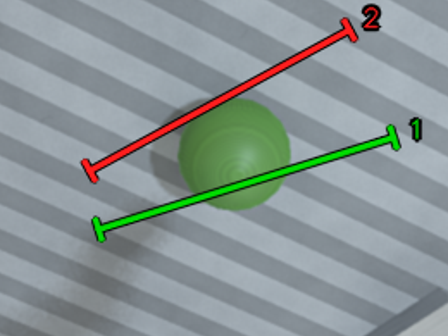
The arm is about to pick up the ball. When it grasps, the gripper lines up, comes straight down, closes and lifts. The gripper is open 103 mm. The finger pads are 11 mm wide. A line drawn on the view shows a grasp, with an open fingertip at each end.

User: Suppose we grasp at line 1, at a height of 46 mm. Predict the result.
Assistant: The fingers miss it, and close on air.
